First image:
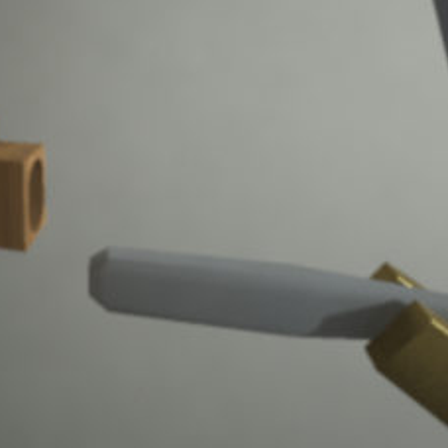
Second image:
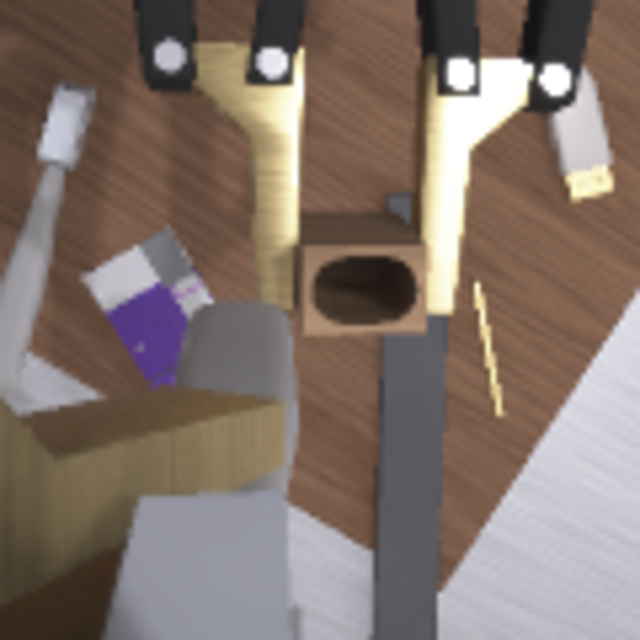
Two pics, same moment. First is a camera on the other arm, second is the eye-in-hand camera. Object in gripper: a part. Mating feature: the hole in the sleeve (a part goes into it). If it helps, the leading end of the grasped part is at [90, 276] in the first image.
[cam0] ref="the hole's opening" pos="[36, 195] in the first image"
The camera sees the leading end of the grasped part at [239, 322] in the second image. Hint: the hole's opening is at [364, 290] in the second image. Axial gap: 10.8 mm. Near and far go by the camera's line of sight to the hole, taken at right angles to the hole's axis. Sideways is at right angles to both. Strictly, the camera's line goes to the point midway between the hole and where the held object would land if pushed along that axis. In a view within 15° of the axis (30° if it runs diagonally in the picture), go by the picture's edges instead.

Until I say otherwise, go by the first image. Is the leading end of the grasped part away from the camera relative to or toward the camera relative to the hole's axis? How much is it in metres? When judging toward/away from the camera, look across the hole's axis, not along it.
away, 0.0099 m
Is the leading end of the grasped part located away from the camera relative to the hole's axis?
yes
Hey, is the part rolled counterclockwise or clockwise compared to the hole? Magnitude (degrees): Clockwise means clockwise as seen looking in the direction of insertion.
0.0°
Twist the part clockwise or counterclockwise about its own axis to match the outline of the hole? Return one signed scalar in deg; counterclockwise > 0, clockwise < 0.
0.0
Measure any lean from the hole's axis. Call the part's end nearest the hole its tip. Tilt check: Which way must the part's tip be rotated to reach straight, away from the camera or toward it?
The tip must be rotated 3.0° away from the camera.
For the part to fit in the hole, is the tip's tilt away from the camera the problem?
No
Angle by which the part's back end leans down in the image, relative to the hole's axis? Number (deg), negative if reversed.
-1.7
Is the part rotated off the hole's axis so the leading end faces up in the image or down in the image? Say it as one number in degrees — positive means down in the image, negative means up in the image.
1.7
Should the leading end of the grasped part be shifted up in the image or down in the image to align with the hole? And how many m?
up, 0.0142 m
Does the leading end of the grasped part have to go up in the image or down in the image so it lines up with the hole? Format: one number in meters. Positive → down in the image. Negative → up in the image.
-0.0142
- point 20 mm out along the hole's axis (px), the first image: [133, 205]
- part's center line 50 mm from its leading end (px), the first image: [360, 307]
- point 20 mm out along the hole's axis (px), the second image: [378, 320]
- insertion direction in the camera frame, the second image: [-0.18, -0.08, 0.98]
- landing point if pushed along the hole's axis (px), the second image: [241, 306]
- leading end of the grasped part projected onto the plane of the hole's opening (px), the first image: [41, 268]
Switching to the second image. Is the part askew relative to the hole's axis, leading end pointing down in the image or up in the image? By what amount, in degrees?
up, 3.4°
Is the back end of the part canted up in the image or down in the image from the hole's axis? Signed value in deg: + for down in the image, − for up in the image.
3.4
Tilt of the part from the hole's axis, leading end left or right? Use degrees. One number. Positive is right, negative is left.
0.0
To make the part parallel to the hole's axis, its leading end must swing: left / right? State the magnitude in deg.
0.0°
